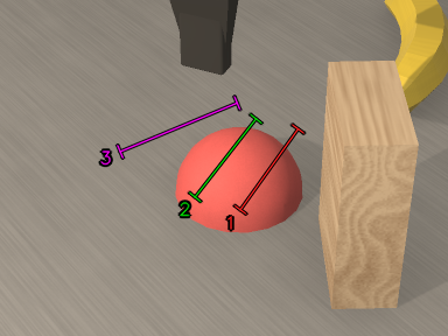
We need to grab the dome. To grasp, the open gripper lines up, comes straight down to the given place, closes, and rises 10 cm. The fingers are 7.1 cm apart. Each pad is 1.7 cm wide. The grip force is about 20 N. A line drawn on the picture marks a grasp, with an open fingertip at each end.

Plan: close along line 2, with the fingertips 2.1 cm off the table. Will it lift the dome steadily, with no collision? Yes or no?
No
